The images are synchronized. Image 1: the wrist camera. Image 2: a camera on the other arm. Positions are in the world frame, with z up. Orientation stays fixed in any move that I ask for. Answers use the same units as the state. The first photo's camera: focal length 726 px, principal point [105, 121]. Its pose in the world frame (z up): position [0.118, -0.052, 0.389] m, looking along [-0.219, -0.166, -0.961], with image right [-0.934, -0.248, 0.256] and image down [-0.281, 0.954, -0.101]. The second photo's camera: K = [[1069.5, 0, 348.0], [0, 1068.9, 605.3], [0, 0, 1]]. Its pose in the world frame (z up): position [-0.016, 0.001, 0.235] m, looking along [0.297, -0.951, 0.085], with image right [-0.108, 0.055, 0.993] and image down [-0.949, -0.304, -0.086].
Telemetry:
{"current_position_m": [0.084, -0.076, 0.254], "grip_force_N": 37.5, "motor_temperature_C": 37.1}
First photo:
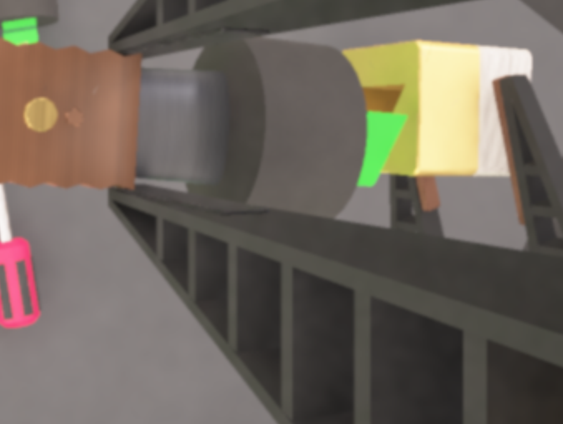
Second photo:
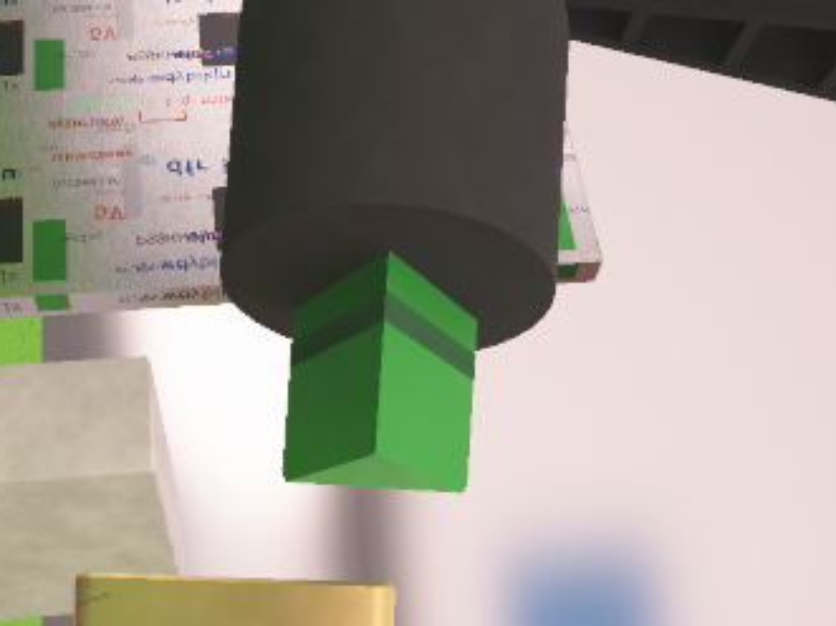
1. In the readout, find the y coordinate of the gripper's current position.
-0.076

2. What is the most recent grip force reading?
37.5 N
